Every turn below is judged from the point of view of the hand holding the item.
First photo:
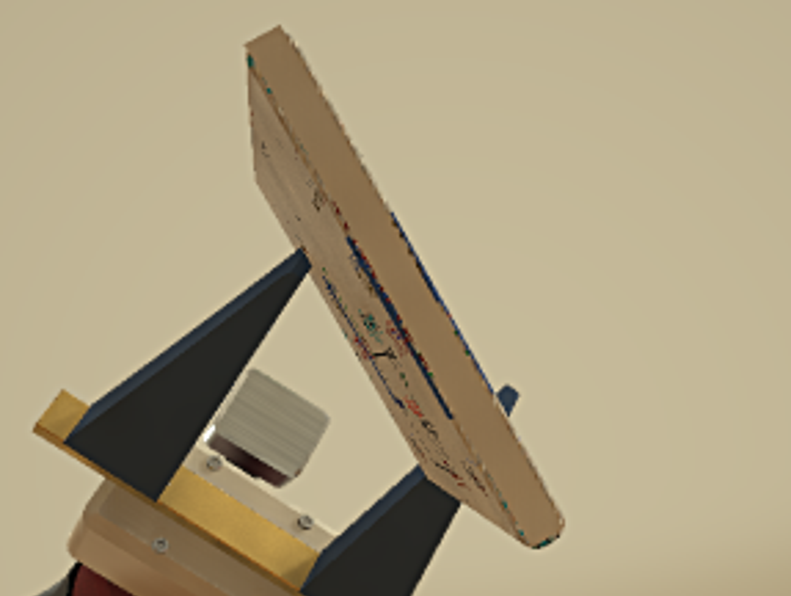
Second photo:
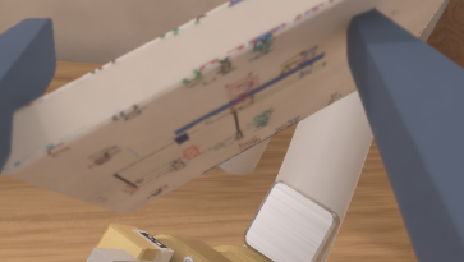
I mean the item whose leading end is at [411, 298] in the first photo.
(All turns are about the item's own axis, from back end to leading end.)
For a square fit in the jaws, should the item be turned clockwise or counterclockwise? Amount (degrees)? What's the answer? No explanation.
26° clockwise

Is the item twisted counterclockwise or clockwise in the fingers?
Counterclockwise
